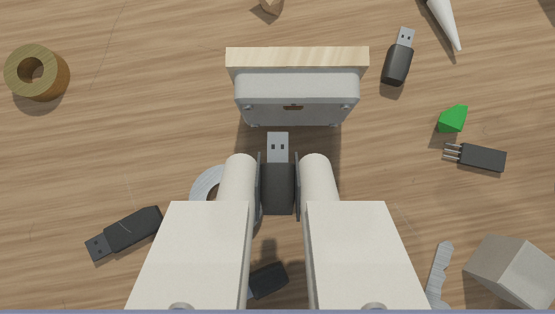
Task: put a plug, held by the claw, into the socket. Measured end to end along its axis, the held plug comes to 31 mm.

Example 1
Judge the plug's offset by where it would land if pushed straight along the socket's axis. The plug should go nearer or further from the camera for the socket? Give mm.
Further, 9.9 mm.
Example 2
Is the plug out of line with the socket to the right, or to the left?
left
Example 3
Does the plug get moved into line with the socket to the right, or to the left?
right
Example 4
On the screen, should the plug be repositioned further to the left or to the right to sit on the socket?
It should be repositioned further to the right.
